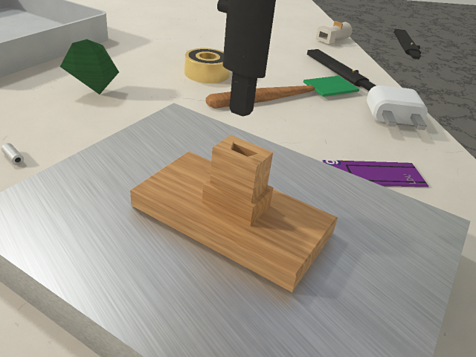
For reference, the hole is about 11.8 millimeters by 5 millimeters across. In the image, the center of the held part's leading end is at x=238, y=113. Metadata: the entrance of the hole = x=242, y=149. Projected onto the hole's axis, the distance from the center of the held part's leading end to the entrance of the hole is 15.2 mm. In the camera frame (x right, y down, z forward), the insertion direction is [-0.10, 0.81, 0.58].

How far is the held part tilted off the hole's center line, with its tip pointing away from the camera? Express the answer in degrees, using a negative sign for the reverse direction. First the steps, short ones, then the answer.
Tip at x=238, y=113
30 mm back along its center line: x=247, y=35
If it were straight, that would be at x=247, y=35
The difference has a component of 0.0 px nearer to the camera
At about 0.91 px/mm, that's 0.0 / 0.91 = 0.0 mm
Its back end leans asin(0.0 / 30) = 0° that way
Final answer: 0
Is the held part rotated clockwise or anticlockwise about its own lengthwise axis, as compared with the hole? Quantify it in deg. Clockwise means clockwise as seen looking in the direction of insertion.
2° anticlockwise
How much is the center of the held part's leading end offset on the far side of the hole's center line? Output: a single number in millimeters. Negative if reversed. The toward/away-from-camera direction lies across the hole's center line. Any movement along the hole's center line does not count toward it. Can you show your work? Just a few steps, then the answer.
Tip at x=238, y=113, hole at x=242, y=149
Gap along the axis ≈ 15.2 mm
Pushed straight in, it lands at x=235, y=146
Its miss has a component of 2.3 px further from the camera
Scale that way ≈ 1.3 px/mm
Offset = 2.3 / 1.3 = 1.8 mm
Final answer: 1.8
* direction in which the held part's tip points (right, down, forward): [-0.10, 0.81, 0.58]
